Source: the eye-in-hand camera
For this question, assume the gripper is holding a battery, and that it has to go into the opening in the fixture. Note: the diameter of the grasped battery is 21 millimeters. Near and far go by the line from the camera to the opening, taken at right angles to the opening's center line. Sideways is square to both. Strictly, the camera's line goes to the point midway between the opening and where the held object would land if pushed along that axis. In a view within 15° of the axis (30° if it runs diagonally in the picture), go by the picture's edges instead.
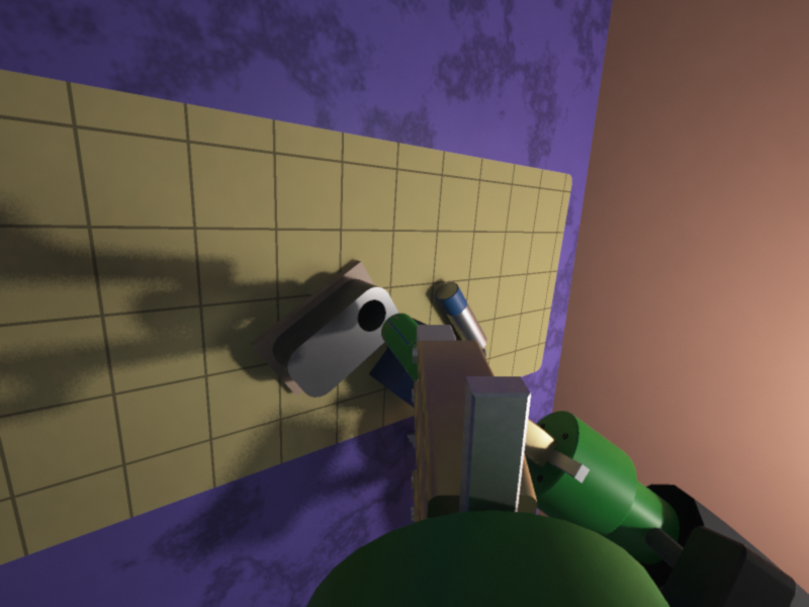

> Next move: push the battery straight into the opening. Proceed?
No. Tilt the battery's back end 13° toward the top of the picture and 7° away from the viewer, pivoting on its tip. Then slide it straight in.
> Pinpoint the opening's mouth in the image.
(372, 315)
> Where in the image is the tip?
(397, 328)
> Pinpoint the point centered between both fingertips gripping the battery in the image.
(432, 364)
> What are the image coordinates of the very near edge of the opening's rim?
(359, 309)
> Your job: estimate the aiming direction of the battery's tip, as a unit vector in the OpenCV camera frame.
[-0.40, -0.38, 0.84]
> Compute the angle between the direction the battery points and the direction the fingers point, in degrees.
24°
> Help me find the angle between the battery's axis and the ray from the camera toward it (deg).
36°
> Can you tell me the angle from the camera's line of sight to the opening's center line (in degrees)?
36°
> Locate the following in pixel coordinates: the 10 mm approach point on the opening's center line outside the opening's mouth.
(380, 320)
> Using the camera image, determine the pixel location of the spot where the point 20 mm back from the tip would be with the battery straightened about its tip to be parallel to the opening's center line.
(418, 340)
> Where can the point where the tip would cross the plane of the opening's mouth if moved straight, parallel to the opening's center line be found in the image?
(372, 315)
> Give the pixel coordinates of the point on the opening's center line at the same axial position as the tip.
(397, 328)
